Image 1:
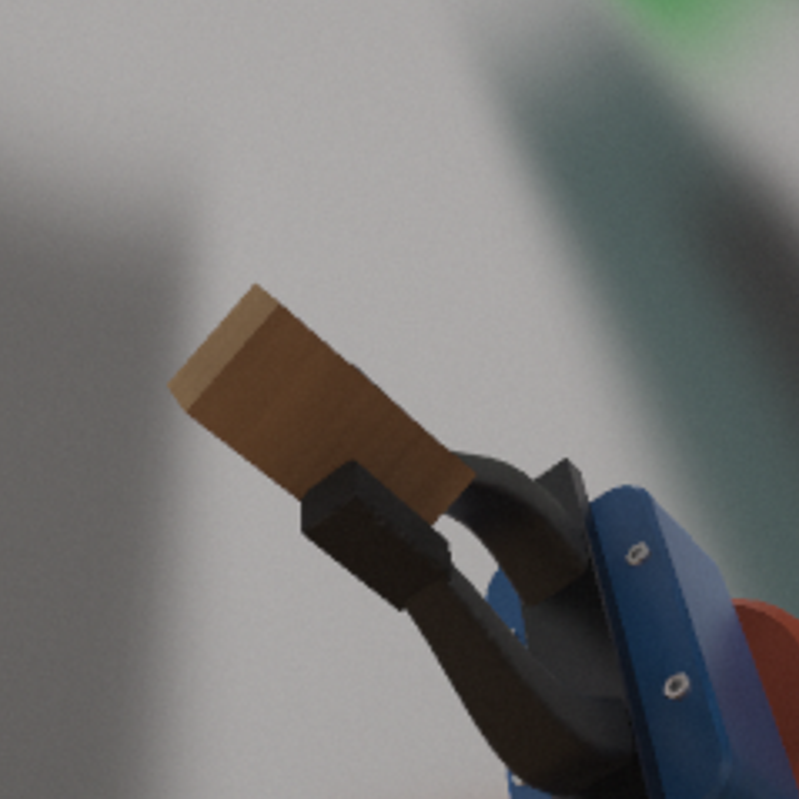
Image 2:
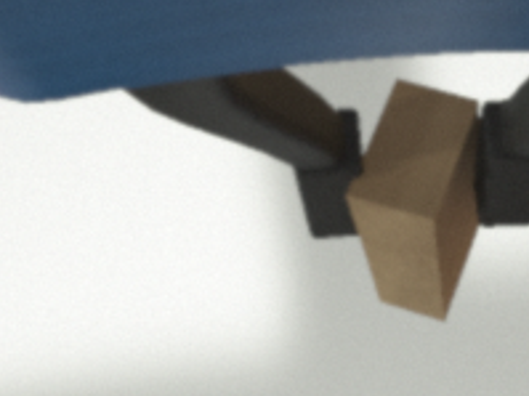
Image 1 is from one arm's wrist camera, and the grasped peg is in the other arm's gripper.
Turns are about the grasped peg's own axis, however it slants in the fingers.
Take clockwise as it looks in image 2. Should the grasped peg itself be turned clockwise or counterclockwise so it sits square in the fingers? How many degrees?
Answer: Counterclockwise, 24°
